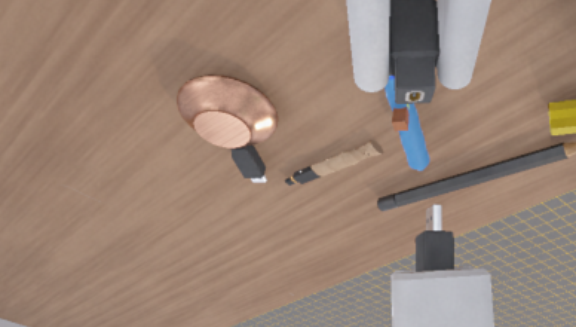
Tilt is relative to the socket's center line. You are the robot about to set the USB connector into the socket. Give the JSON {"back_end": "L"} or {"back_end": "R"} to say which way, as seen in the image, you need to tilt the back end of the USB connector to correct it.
{"back_end": "R"}

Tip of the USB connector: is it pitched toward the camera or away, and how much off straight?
Away, 8°

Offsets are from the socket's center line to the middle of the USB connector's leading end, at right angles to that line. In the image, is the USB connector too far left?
No
